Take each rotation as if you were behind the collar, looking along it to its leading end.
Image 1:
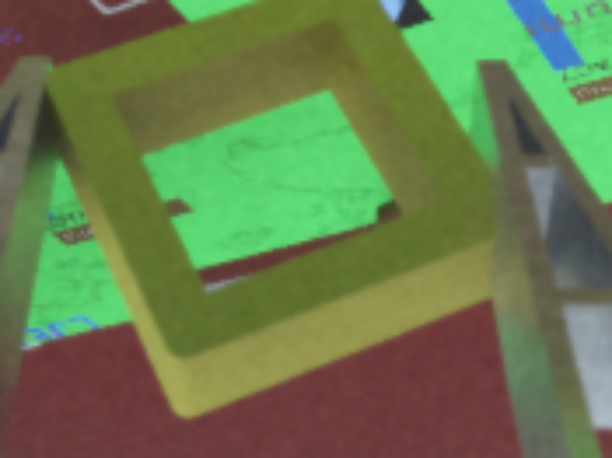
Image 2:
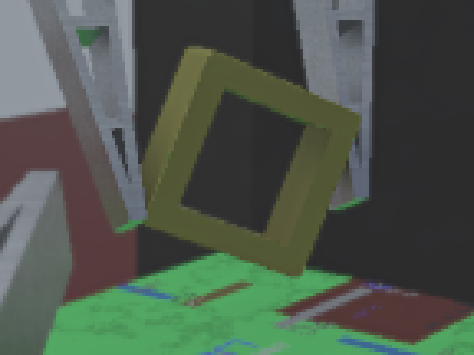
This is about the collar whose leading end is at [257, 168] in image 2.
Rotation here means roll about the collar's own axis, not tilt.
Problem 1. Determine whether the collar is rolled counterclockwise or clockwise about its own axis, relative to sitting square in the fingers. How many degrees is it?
Counterclockwise, 24°
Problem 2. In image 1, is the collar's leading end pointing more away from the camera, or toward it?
Away
